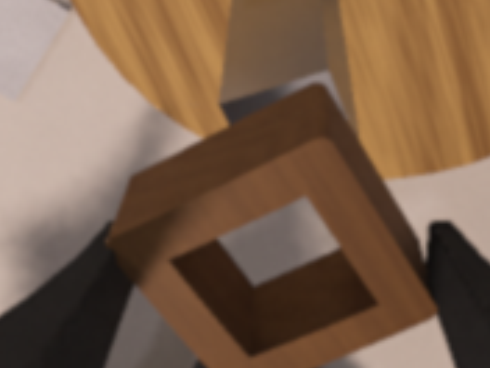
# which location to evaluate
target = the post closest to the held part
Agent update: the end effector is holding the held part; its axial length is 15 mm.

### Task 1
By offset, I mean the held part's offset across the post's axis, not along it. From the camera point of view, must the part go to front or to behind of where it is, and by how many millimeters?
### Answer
To front, 4 mm

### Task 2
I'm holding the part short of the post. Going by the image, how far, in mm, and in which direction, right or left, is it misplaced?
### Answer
2 mm, left

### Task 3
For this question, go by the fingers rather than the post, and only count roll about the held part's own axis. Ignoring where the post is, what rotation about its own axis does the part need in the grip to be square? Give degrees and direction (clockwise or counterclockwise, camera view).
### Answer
30° clockwise

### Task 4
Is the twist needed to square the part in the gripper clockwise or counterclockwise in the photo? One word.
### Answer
clockwise

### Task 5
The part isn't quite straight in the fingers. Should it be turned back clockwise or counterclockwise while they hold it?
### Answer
It should be turned back clockwise, 30 degrees.

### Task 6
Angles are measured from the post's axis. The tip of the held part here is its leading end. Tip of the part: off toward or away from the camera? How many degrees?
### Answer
Away, 10°

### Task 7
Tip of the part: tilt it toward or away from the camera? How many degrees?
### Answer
Toward, 10°

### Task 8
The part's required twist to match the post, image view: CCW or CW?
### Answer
CW

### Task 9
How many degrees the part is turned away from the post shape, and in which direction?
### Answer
10° counterclockwise
